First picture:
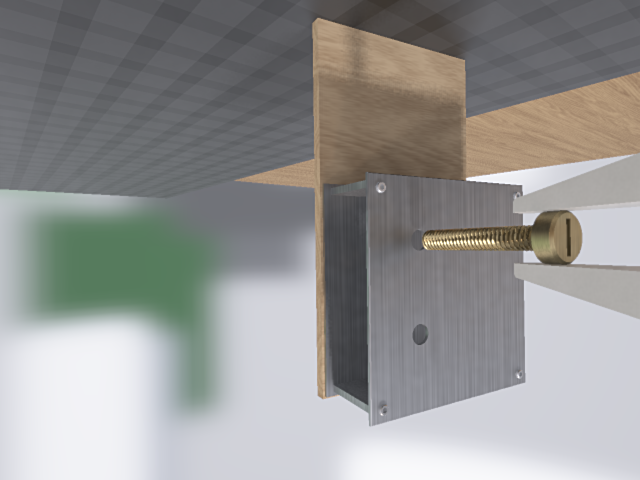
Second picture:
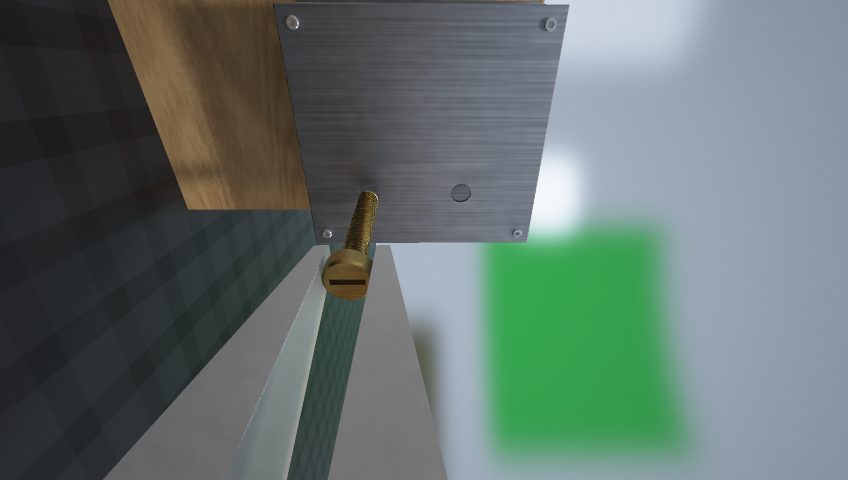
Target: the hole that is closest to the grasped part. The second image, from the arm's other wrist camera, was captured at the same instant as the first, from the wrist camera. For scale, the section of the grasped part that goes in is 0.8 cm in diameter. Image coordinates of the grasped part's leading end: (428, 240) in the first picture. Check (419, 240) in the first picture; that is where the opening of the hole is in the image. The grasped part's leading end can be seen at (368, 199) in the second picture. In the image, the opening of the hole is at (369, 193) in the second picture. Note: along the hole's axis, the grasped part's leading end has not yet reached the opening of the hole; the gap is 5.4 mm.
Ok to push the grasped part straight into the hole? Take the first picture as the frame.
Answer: Yes. It's lined up and straight, so push it straight in.
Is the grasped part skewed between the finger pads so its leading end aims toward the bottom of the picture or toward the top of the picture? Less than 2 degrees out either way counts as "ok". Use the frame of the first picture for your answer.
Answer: ok
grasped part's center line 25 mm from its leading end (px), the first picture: (482, 239)
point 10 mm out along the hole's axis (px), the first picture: (437, 239)
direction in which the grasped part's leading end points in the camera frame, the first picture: [-0.48, 0.01, 0.88]
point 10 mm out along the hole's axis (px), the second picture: (367, 204)
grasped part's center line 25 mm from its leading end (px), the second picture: (360, 231)
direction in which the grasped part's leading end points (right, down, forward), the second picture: [-0.01, -0.57, 0.82]
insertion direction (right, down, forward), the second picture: [-0.02, -0.57, 0.82]
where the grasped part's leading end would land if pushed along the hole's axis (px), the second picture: (369, 193)
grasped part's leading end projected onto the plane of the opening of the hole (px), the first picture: (419, 240)
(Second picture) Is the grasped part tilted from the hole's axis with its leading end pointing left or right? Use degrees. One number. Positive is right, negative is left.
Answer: 0
